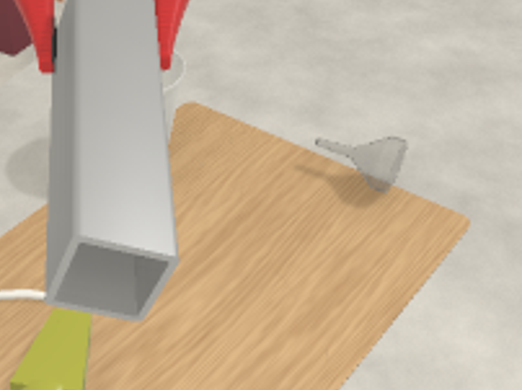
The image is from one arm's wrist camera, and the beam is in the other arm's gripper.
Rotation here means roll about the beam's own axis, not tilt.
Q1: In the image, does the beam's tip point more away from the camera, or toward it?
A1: Toward
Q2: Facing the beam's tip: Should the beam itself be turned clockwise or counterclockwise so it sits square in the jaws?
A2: Counterclockwise
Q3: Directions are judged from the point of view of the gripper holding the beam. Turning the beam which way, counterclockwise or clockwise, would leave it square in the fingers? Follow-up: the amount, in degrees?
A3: 21° clockwise
